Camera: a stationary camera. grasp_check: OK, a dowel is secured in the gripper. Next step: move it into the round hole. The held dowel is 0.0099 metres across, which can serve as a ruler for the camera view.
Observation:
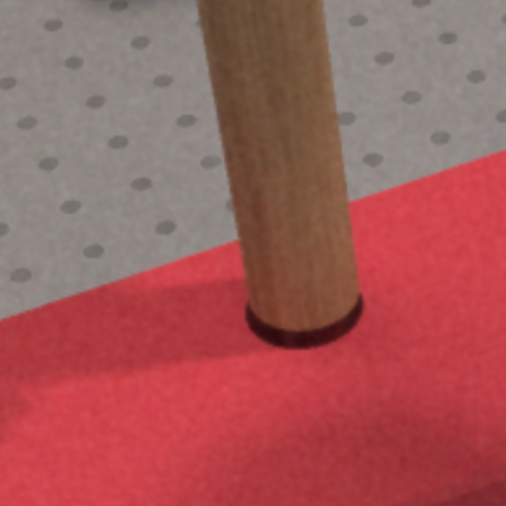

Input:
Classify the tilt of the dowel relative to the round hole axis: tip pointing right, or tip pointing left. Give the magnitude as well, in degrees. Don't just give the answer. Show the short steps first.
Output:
Tip at (304, 292)
30 mm back along its center line: (262, 18)
If it were straight, that would be at (262, 19)
The difference has a component of 0.5 px right
At about 12.57 px/mm, that's 0.5 / 12.57 = 0.0 mm
Its rear end leans asin(0.0 / 30) = 0° that way
Answer: 0 degrees
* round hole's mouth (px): (304, 308)
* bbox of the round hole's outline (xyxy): [245, 267, 363, 349]
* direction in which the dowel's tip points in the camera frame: [0.02, 0.69, 0.72]
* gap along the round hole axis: 1.9 mm
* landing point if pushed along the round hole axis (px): (306, 307)
